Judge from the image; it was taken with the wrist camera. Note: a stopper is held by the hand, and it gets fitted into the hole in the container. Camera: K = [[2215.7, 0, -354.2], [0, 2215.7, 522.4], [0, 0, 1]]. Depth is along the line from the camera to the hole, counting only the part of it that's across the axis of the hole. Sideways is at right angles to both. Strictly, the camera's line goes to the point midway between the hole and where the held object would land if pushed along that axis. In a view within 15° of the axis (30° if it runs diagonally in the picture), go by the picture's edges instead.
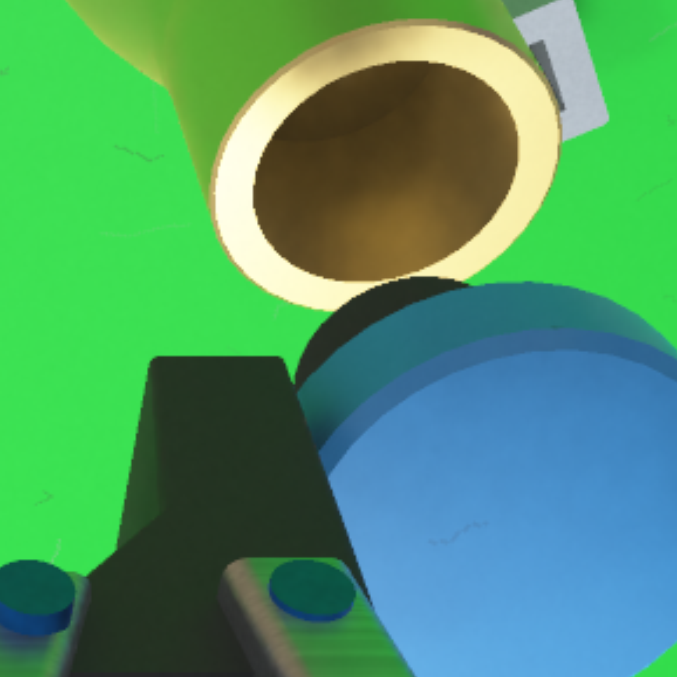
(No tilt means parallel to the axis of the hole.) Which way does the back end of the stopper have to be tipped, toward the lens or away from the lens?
Away from the lens
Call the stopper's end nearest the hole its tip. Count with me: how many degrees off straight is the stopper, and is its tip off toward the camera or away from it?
9 degrees, away from the camera.
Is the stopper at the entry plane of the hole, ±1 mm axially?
no
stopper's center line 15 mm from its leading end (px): (473, 479)
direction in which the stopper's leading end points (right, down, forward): [0.00, -0.50, 0.86]
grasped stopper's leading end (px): (406, 379)
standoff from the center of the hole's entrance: 0.0279 m
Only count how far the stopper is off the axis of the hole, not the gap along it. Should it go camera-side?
No.
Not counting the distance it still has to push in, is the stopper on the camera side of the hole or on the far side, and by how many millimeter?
On the camera side, 2.8 mm.
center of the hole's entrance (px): (384, 175)
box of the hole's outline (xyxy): [253, 60, 519, 282]
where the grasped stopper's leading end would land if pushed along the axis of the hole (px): (322, 172)
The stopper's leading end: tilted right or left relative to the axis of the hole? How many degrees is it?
6° left
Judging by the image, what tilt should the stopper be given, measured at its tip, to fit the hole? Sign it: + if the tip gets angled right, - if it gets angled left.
6°
